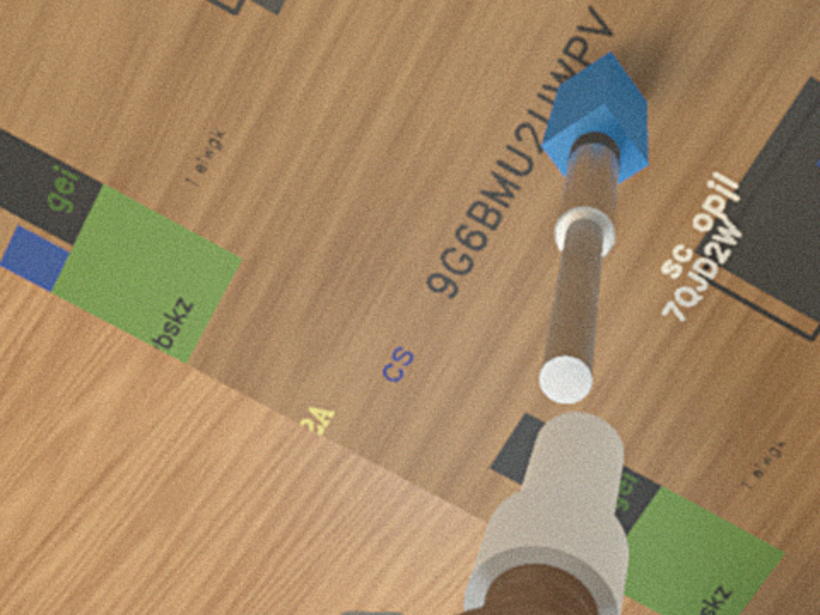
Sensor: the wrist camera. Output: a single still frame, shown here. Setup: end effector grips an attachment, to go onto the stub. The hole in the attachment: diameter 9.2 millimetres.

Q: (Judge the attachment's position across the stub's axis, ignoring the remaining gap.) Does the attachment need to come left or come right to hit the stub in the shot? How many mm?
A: Left, 3 mm
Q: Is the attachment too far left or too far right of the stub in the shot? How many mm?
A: Right, 3 mm
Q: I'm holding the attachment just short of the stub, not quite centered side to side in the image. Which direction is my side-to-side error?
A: Rightward.
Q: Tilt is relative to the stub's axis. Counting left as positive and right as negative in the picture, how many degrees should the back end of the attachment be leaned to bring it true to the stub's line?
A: -5°
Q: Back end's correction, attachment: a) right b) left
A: a
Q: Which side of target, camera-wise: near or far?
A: Near.
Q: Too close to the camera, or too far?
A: Too close.
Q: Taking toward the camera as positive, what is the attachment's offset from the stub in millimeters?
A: 1 mm
